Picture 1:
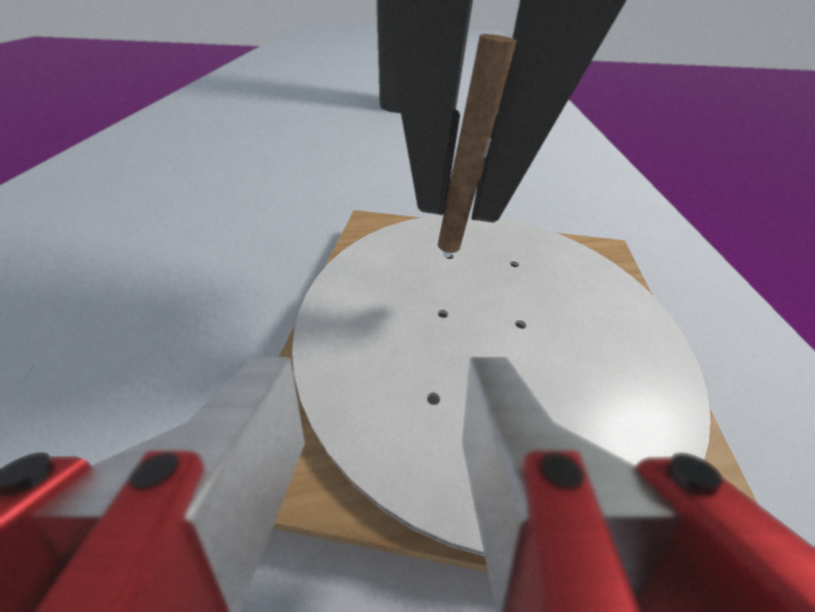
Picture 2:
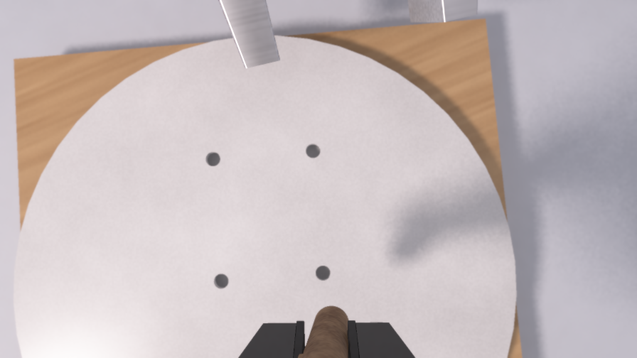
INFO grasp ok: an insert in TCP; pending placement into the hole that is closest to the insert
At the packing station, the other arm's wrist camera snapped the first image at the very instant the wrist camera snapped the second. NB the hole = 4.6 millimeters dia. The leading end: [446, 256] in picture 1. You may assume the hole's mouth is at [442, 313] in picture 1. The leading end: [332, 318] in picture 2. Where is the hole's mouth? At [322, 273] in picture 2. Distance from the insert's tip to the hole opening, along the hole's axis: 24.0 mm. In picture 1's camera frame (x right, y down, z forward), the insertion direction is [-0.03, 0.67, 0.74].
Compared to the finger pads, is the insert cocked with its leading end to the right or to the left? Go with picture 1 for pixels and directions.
Left

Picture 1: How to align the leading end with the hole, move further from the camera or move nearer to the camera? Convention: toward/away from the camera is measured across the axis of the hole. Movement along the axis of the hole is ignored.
Nearer

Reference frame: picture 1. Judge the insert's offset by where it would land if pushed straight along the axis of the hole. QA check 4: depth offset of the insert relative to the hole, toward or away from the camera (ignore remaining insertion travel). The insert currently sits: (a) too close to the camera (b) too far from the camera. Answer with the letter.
b

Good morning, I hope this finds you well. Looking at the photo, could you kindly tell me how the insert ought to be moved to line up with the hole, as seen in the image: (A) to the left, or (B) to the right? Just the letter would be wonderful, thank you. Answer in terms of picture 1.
B

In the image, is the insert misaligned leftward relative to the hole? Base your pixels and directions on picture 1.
Yes

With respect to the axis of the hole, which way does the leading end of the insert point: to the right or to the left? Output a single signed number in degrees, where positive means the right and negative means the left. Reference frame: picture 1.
-3.8

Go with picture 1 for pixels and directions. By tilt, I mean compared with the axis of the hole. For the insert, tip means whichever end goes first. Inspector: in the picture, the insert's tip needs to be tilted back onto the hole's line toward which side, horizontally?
Right

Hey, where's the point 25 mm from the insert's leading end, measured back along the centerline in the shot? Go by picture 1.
[460, 194]

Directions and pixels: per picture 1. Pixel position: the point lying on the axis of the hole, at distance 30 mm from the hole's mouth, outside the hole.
[452, 256]

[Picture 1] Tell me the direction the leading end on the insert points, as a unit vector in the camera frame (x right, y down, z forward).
[-0.09, 0.66, 0.74]

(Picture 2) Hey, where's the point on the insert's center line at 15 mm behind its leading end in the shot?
[329, 336]

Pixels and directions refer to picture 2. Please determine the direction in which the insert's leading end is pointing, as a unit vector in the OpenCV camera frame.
[0.08, 0.05, 1.00]

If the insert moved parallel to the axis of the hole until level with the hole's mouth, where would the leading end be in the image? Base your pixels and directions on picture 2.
[331, 297]

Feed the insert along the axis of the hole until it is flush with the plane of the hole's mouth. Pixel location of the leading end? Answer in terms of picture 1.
[440, 299]

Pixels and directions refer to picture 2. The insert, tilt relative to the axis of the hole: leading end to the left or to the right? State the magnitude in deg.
3.8° right
